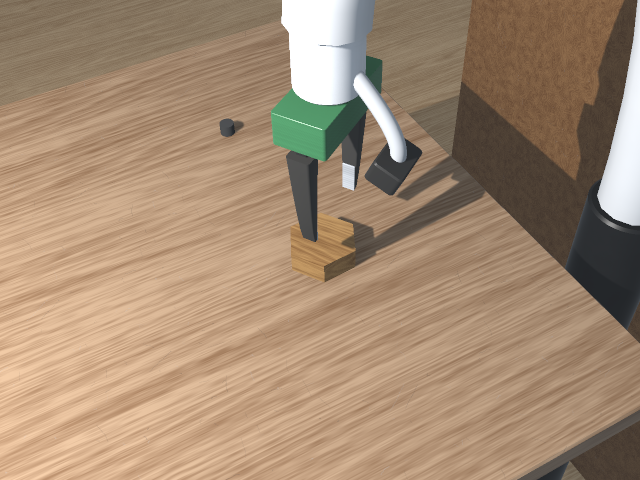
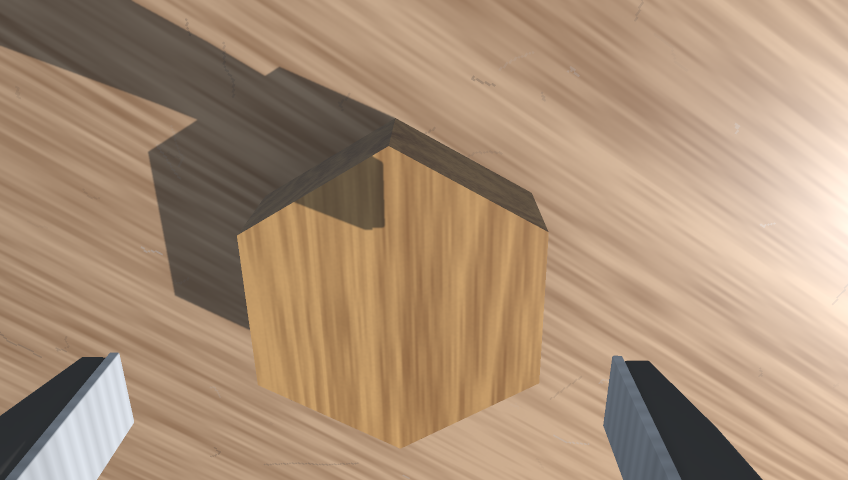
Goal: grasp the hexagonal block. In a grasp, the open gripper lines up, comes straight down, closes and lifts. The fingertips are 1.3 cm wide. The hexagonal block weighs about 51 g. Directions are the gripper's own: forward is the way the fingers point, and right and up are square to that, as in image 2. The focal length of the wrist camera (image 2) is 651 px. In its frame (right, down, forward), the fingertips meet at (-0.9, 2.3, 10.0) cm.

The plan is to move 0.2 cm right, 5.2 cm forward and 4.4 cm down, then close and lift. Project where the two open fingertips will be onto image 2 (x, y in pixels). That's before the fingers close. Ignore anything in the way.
(256, 410) and (547, 412)

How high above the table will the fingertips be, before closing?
1.2 cm

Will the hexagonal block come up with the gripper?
No.
